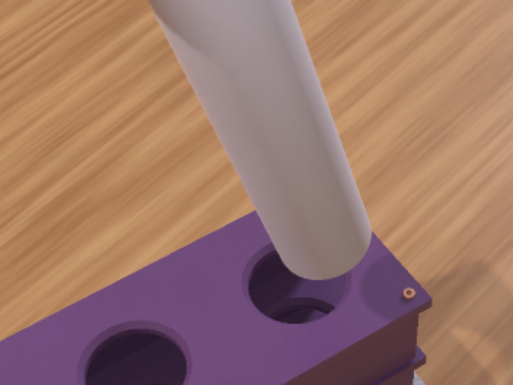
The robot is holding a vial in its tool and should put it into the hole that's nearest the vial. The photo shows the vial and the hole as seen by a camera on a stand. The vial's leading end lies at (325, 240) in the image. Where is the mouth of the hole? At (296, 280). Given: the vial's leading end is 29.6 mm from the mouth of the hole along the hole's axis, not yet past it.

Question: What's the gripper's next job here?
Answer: Tilt the vial's rear end 12° to the right and 5° further from the camera, pivoting on its tip. Shift the vial 9.9 mm to the left and 8.0 mm further from the camera. Then push it straight in.
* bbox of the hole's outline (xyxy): [247, 241, 345, 320]
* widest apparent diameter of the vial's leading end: 86 px
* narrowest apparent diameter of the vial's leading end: 70 px
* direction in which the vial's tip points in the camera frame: [0.24, 0.44, 0.87]
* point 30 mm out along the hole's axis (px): (291, 221)
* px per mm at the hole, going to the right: 3.0
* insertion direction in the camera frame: [0.03, 0.55, 0.84]
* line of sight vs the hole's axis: 37°
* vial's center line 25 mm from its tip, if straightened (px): (322, 184)
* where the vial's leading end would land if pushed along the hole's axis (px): (327, 297)
